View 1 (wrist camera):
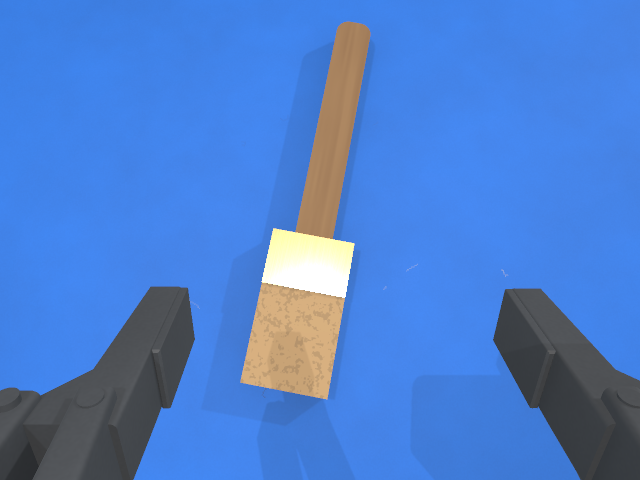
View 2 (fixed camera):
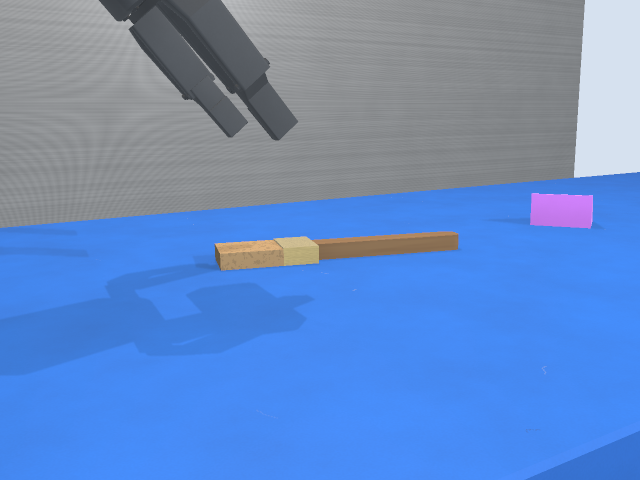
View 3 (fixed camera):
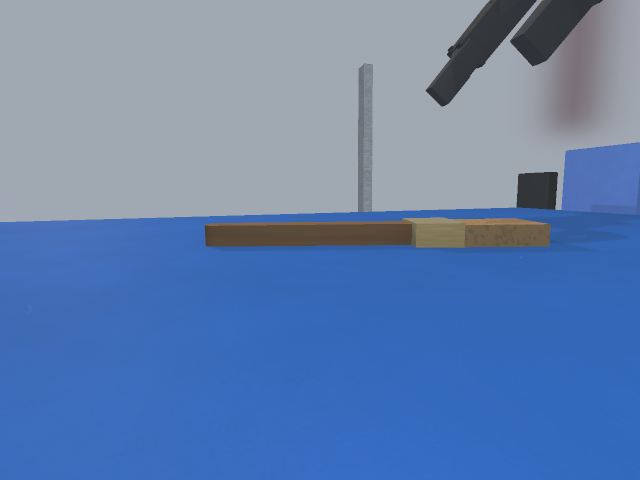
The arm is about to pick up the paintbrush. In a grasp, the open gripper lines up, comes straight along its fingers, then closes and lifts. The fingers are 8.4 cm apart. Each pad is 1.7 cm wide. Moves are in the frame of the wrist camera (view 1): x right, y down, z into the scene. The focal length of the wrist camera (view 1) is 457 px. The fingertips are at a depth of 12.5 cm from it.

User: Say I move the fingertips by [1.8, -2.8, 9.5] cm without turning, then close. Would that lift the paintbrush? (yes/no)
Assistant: no
